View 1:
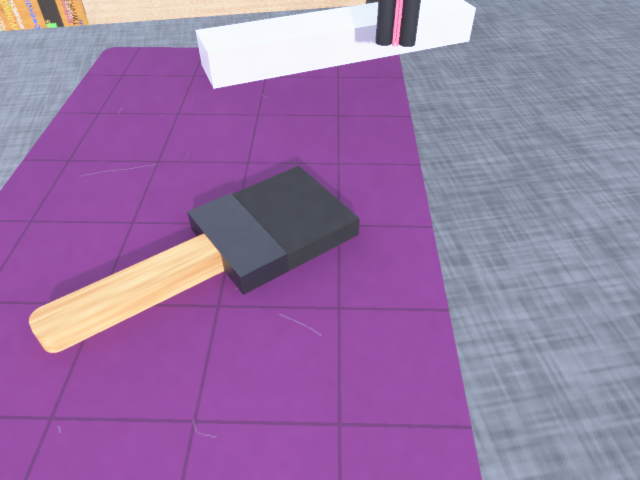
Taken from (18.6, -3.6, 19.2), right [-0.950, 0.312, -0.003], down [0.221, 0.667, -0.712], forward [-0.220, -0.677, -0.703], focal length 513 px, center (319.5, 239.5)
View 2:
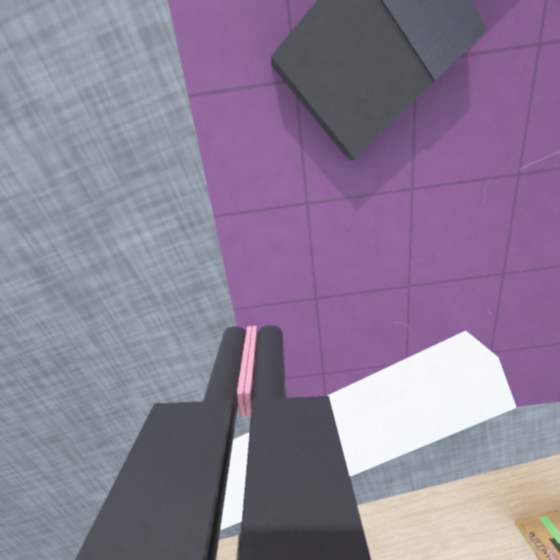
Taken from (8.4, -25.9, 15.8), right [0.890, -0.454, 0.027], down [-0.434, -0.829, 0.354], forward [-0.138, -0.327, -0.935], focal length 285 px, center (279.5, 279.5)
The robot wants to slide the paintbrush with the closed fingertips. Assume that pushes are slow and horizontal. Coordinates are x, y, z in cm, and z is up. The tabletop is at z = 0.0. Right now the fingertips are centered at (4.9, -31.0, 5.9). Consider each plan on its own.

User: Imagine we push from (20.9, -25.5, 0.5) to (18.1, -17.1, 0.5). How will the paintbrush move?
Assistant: It slides, and turns counterclockwise by about 50° (seen from above).

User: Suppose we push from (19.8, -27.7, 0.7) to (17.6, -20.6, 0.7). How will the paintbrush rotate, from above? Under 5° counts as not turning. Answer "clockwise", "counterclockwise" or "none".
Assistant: counterclockwise

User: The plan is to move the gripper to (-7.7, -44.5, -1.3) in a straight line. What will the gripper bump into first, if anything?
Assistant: The bar

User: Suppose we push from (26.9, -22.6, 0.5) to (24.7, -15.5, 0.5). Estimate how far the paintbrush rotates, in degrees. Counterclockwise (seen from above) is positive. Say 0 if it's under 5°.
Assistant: 31

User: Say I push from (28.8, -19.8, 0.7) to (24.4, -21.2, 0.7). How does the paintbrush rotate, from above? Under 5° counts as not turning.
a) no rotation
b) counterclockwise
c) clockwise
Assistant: a

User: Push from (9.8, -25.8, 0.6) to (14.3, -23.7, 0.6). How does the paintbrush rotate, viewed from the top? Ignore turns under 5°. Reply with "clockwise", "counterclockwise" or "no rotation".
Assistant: no rotation
